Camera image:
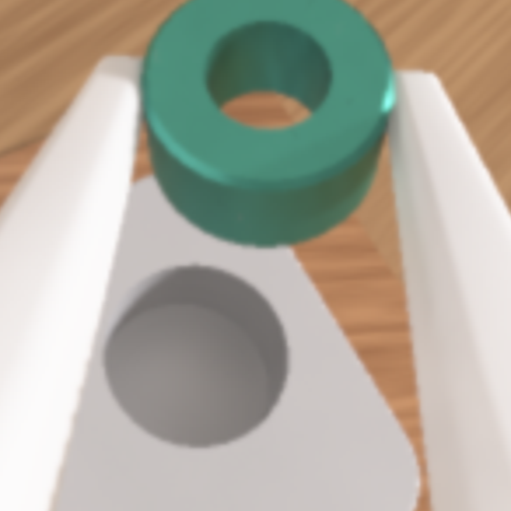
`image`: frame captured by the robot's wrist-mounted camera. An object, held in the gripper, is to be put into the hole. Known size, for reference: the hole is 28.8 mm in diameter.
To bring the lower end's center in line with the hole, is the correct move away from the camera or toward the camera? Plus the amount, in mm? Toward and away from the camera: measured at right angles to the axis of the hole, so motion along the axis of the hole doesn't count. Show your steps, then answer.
Lower end at (264, 141), hole at (197, 352)
Gap along the axis ≈ 50.6 mm
Pushed straight in, it lands at (204, 300)
Its miss has a component of 51.2 px away from the camera
Scale that way ≈ 6.11 px/mm
Offset = 51.2 / 6.11 = 8.4 mm
Answer: Toward, 8.4 mm
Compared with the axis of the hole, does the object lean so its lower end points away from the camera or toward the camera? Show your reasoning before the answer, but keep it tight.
Lower end at (264, 141)
10 mm back along its center line: (266, 97)
If it were straight, that would be at (280, 97)
The difference has a component of 4.5 px toward the camera
At about 7.38 px/mm, that's 4.5 / 7.38 = 0.6 mm
Its upper end leans asin(0.6 / 10) = 3° that way, so its lower end points away from the camera
Answer: Away
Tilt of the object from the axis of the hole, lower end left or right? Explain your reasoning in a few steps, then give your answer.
Lower end at (264, 141)
10 mm back along its center line: (266, 97)
If it were straight, that would be at (280, 97)
The difference has a component of 13.3 px left
At about 8.91 px/mm, that's 13.3 / 8.91 = 1.5 mm
Its upper end leans asin(1.5 / 10) = 9° that way, so its lower end points right
Answer: Right
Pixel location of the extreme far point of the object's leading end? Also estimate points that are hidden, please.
(298, 51)
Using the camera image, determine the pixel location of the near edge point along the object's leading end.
(226, 241)
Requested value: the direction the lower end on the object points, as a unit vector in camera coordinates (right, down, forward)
[-0.02, 0.54, 0.84]
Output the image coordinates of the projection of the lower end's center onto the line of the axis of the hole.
(256, 204)
